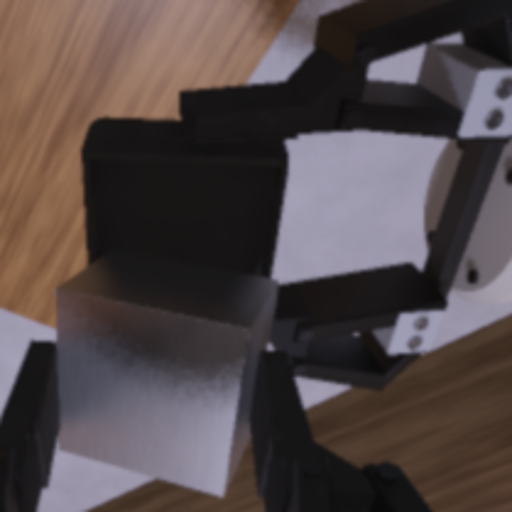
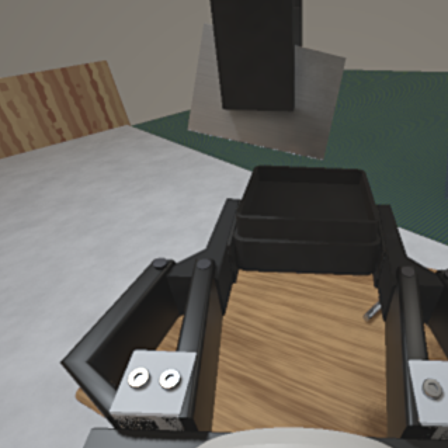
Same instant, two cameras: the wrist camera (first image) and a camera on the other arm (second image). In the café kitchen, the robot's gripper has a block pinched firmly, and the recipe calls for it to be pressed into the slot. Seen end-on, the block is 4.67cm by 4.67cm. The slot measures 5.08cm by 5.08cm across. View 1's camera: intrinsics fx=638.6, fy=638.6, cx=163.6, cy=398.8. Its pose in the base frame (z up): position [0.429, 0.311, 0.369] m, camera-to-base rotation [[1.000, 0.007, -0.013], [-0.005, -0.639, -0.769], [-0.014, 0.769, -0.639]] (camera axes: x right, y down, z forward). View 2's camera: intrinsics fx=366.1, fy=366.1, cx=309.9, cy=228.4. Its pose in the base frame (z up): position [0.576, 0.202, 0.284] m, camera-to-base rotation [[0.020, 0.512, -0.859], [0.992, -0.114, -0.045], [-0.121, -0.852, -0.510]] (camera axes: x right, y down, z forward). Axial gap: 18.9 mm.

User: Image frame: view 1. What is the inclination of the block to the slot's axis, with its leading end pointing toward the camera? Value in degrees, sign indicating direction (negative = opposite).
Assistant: -12
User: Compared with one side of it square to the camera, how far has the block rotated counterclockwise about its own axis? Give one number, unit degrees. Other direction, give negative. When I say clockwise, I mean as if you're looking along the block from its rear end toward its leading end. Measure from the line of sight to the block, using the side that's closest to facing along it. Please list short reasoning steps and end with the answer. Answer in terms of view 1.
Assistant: Across its leading end, its midline runs from (111,325) to (265,360)
Square to the camera, that would run from (122,291) to (249,392)
So it's rolled about 29° counterclockwise
Answer: 29
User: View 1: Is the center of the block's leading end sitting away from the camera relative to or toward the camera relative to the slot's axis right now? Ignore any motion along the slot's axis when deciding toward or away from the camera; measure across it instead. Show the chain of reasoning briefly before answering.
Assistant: View 1: leading end at (186,342), slot at (181,250)
View 2: leading end at (263,147), slot at (309,189)
Let g be the gap along the axis, d the offset away from view 1's camera, and s the offset to the right in view 1
s ≈ 1.2 mm
In view 1 it looks 25.7 mm out along the axis: 0.47 g + 0.88 d - 0.01 s = 25.7
In view 2 it looks 16.3 mm out along the axis: 0.91 g - 0.02 d - 0.41 s = 16.3
Solving: g = 18.9 mm, d = 19.1 mm
Answer: away
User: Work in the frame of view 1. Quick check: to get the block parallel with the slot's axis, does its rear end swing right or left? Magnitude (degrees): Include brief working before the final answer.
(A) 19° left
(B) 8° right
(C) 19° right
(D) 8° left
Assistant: Leading end at (186,342)
30 mm back along its center line: (148,389)
If it were straight, that would be at (186,412)
The difference has a component of 38.2 px left
At about 4.0 px/mm, that's 38.2 / 4.0 = 9.6 mm
Its rear end leans asin(9.6 / 30) = 19° that way, so its leading end points right
Answer: C
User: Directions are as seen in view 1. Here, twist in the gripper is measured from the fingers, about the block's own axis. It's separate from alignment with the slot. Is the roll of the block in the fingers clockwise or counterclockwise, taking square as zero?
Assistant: clockwise
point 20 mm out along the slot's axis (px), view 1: (181,286)
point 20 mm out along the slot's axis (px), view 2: (310,144)
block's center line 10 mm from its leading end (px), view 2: (268,121)
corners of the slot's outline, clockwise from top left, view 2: (258,166), (361,170), (375,220), (240,215)
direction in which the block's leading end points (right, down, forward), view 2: [-0.22, 0.96, 0.19]
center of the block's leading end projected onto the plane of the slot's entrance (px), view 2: (264,190)
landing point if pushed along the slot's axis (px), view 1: (185,306)
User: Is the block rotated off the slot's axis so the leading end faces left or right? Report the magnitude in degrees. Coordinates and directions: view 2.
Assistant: left, 11°
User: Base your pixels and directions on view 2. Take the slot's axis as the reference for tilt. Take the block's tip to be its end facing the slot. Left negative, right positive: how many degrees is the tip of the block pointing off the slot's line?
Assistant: -11°
